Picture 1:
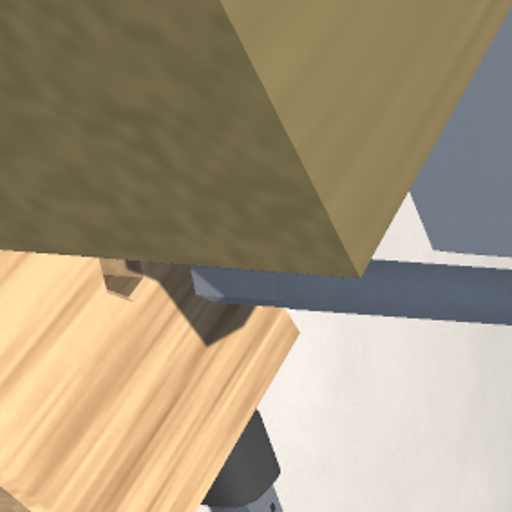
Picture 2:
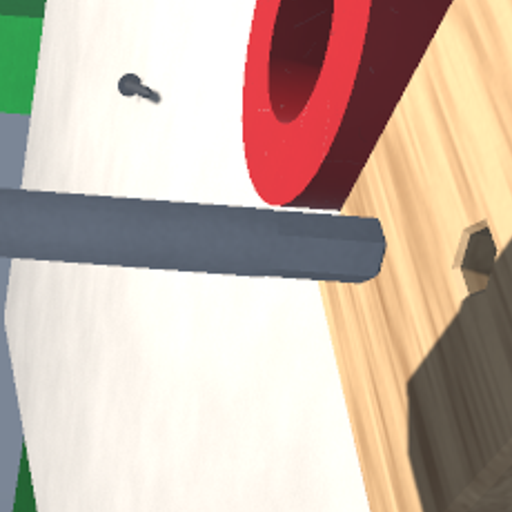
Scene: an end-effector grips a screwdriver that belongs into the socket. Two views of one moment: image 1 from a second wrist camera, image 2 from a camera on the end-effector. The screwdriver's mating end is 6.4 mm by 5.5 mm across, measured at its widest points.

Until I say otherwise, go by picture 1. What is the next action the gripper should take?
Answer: It's lined up and straight, so slide it straight in.
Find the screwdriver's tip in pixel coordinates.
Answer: (206, 275)
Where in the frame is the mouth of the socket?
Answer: (126, 269)
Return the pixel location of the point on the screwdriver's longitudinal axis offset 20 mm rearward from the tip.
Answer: (379, 287)
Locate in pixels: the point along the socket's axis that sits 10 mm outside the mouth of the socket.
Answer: (212, 275)
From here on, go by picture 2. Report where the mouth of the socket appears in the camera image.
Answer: (473, 260)
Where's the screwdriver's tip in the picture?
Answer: (373, 251)
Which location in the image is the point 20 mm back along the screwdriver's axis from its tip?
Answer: (158, 234)
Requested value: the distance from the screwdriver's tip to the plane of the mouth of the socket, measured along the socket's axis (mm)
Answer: 9.3
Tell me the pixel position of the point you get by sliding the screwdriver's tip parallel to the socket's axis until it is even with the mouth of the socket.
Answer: (473, 259)
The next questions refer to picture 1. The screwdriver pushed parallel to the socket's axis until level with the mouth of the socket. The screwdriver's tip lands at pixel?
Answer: (125, 268)
